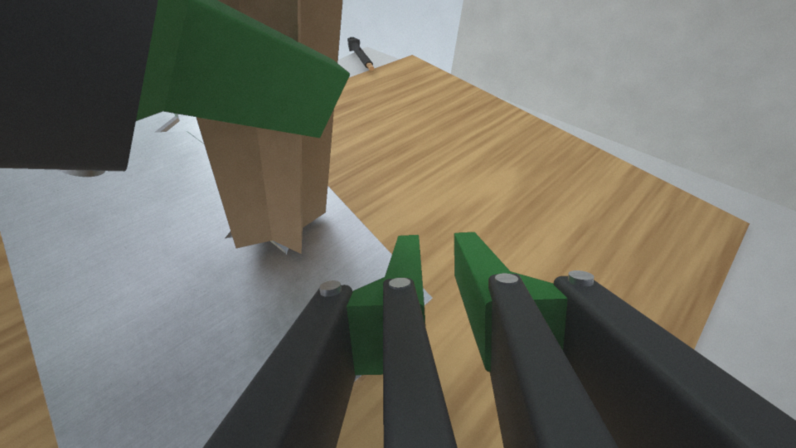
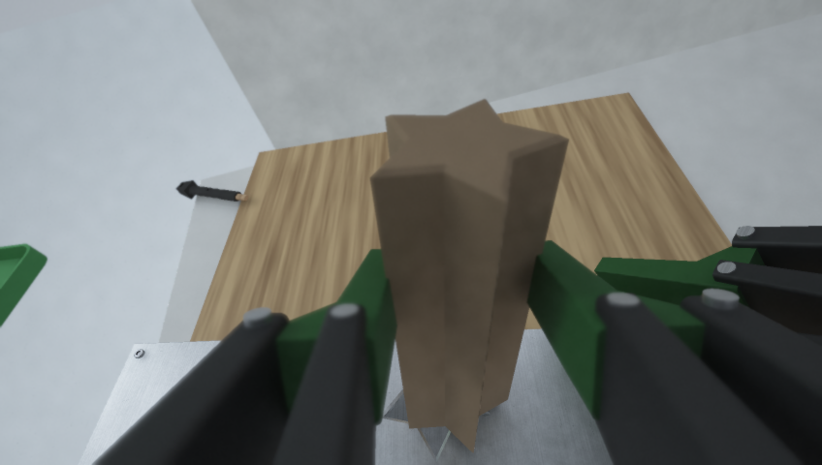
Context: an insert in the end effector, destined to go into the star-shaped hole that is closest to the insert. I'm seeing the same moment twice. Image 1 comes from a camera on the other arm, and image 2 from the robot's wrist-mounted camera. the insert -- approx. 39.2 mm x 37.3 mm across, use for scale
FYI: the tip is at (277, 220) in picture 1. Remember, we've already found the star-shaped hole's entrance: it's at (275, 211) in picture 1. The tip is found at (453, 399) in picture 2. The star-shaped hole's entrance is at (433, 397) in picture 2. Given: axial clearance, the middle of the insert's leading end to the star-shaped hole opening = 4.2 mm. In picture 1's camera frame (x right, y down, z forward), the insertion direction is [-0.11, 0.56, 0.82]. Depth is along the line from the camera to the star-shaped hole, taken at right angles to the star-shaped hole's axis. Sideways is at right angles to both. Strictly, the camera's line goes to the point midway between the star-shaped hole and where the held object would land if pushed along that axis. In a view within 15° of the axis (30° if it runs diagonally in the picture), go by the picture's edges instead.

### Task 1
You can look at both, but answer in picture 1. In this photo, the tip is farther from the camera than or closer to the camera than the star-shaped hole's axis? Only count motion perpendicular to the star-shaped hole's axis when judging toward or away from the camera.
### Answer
closer
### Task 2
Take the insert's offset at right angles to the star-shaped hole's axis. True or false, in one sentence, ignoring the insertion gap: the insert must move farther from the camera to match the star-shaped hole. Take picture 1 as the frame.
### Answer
True, it must move farther from the camera.
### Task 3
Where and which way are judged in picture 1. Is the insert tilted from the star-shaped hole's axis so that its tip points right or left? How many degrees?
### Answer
left, 9 degrees
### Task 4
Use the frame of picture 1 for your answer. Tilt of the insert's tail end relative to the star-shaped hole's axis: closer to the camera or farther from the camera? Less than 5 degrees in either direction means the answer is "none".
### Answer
none
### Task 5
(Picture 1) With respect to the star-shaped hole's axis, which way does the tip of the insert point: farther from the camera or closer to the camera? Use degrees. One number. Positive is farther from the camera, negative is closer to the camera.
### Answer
-1
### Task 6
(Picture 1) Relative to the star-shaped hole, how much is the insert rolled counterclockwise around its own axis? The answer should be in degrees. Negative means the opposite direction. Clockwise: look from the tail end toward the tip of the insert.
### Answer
15
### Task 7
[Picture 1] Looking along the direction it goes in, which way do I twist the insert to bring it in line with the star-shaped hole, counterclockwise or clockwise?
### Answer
Twist it 15° clockwise.
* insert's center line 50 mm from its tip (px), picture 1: (266, 117)
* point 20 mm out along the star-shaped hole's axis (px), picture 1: (264, 182)
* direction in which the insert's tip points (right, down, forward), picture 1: [-0.23, 0.62, 0.75]
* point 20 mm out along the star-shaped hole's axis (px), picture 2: (431, 380)
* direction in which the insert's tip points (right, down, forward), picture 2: [0.06, 0.74, 0.67]
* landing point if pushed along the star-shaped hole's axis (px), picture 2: (453, 402)
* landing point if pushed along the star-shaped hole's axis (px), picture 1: (279, 225)
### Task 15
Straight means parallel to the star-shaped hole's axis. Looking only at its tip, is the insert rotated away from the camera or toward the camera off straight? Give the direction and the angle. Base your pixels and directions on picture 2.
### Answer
Toward the camera, 9°
